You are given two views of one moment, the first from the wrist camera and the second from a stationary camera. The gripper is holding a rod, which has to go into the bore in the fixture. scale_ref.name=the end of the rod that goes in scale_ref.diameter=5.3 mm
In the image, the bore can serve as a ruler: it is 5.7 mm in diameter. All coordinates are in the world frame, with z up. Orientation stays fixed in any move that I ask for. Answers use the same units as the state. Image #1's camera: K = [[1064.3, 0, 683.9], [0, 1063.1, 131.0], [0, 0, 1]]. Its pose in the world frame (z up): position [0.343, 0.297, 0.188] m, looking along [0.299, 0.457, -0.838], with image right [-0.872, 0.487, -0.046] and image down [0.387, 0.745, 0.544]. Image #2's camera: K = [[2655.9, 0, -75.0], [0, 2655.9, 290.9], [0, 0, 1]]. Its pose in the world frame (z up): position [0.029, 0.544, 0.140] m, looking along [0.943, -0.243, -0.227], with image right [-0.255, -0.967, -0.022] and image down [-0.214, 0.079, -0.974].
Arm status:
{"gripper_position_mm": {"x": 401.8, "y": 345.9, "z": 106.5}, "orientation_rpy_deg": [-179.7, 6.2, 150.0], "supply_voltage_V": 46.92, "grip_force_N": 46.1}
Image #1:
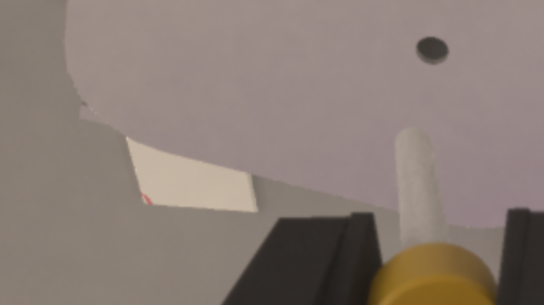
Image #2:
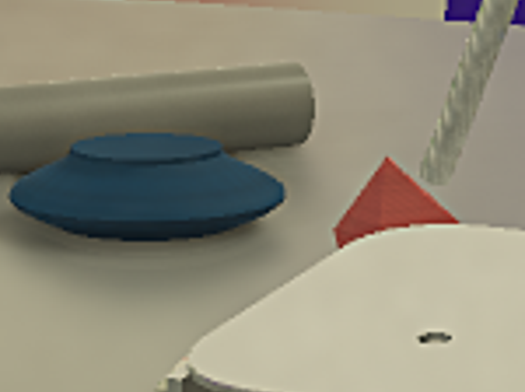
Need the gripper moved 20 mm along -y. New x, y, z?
{"x": 401.8, "y": 325.9, "z": 106.5}
